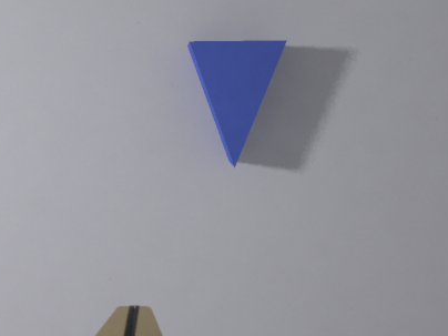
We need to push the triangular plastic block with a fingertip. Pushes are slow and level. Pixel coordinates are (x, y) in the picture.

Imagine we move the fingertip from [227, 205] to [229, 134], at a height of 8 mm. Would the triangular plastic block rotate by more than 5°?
No

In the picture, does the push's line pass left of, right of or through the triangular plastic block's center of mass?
Through it

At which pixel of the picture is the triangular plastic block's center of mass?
[233, 85]

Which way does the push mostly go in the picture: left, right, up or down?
up
